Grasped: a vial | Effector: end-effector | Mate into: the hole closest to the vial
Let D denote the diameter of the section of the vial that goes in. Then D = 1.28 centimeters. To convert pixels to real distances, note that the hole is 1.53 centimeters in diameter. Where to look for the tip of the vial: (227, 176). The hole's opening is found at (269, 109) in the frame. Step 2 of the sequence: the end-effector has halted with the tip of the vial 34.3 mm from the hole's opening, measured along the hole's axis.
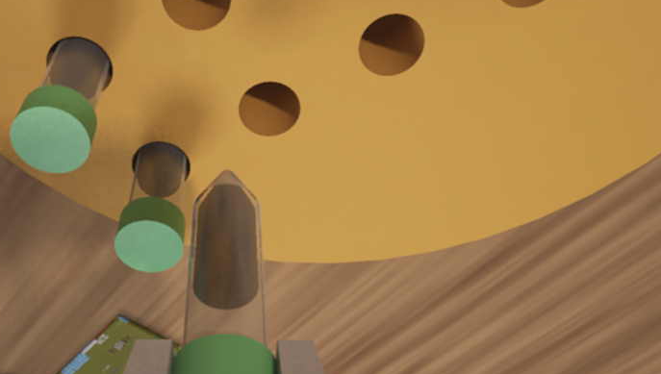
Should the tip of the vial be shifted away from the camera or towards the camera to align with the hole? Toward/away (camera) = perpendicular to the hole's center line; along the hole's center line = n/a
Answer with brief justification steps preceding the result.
Tip at (227, 176), hole at (269, 109)
Gap along the axis ≈ 34.3 mm
Pushed straight in, it lands at (228, 94)
Its miss has a component of 16.7 px towards the camera
Scale that way ≈ 3.66 px/mm
Offset = 16.7 / 3.66 = 4.6 mm
=> away
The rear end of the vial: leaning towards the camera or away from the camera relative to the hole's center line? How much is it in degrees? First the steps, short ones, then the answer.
If it were straight, the vial would be seen about 35° from end-on
It's seen about 35° from end-on
Its rear end leans 35 - 35 = 0°
=> 0°
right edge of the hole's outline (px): (300, 108)
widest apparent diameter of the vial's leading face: 16 px
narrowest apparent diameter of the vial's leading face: 13 px
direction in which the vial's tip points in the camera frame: [-0.03, -0.64, 0.77]
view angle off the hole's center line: 30°
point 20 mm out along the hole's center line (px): (273, 154)
